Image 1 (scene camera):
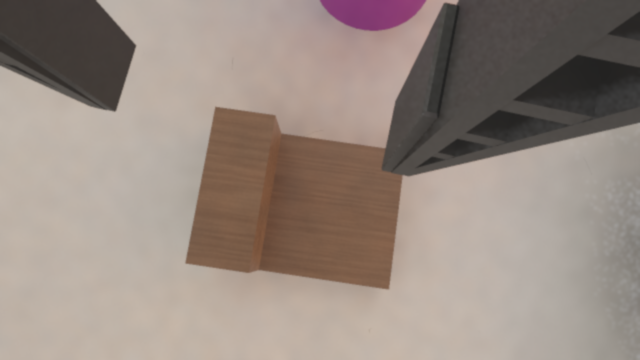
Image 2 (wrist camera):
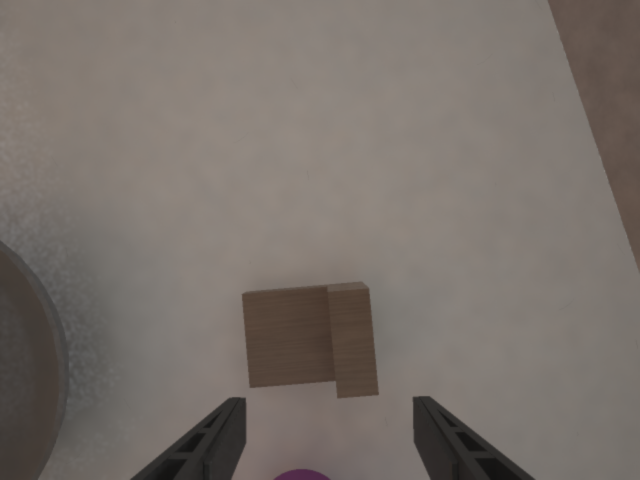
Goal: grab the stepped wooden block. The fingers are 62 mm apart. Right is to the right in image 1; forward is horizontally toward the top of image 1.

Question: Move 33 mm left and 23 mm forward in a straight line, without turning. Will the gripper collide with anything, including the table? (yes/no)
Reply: no
